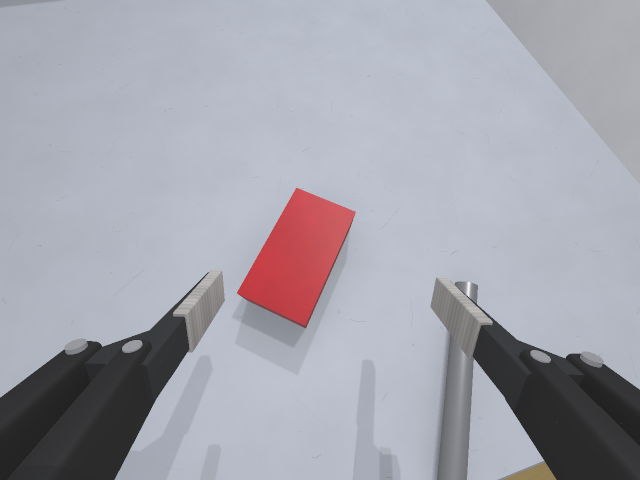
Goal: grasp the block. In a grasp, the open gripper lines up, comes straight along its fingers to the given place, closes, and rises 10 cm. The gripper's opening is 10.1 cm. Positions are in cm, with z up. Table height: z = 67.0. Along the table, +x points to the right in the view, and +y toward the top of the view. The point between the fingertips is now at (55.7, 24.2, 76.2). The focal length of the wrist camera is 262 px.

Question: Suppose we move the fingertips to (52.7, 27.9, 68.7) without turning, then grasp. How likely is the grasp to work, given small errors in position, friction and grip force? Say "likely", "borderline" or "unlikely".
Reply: likely

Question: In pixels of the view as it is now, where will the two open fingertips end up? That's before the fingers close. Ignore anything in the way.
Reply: (221, 257) and (348, 262)

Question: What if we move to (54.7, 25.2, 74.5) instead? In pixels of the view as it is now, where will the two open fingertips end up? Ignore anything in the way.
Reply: (218, 272) and (400, 278)

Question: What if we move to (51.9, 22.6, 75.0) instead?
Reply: (150, 322) and (354, 327)

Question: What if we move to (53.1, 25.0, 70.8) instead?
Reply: (210, 289) and (359, 293)

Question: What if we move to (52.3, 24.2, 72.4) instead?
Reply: (187, 298) and (352, 302)

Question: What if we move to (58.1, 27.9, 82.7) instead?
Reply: (255, 116) and (582, 132)

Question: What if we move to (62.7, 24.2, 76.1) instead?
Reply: (369, 287) and (570, 293)

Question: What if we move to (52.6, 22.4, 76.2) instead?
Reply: (149, 324) and (372, 330)

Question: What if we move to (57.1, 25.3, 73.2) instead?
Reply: (265, 277) and (431, 283)
